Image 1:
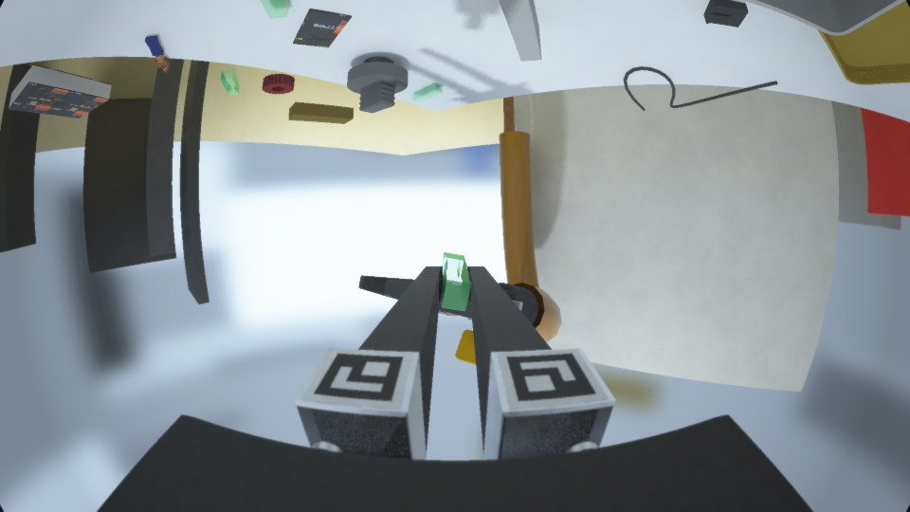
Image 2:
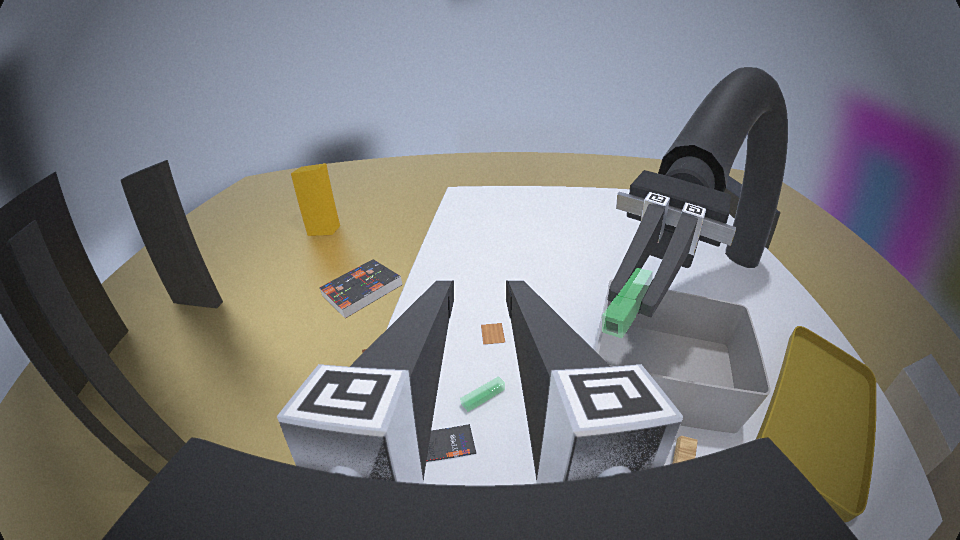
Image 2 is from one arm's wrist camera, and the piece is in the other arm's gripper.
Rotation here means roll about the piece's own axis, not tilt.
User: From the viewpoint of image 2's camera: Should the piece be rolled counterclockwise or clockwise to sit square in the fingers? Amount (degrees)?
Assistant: 11° clockwise

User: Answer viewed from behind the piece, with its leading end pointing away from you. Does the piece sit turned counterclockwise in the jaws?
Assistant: no

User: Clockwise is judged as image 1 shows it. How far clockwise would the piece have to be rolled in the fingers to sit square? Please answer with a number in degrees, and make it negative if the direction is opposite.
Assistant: -11

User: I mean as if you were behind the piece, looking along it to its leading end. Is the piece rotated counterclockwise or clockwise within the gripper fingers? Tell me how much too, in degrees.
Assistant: 11° clockwise
